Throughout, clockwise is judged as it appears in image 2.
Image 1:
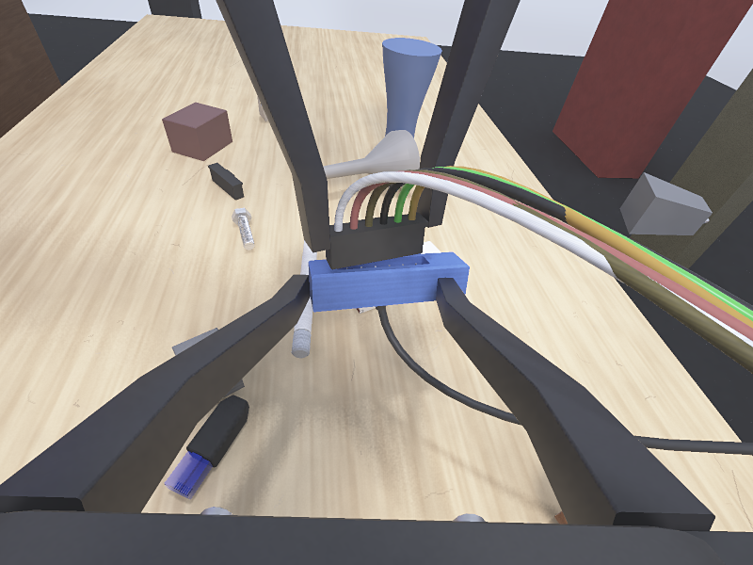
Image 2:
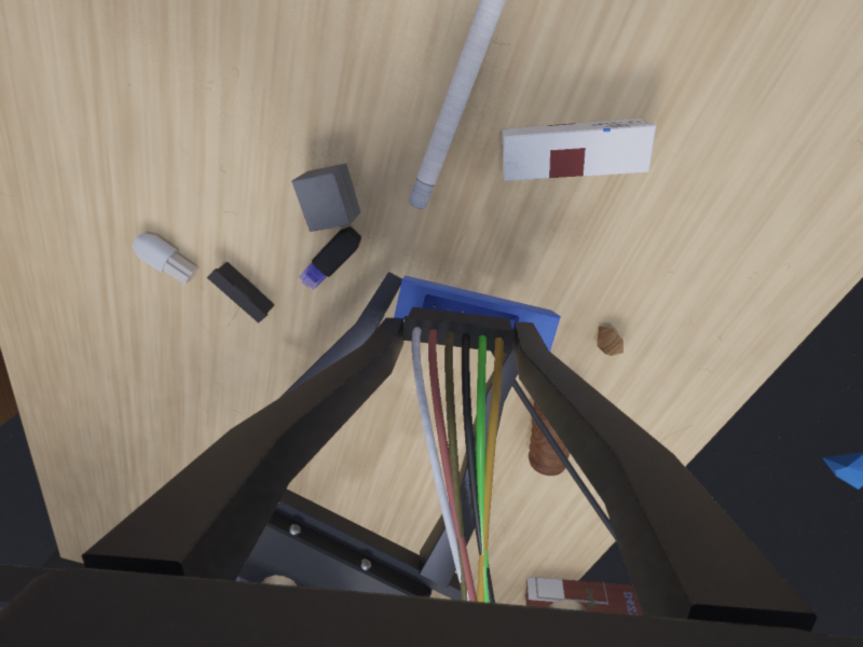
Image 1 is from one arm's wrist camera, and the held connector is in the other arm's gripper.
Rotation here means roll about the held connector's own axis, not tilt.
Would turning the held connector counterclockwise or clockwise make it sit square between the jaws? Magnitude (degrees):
Counterclockwise, 5 degrees
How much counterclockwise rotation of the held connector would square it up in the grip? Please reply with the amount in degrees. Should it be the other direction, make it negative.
5
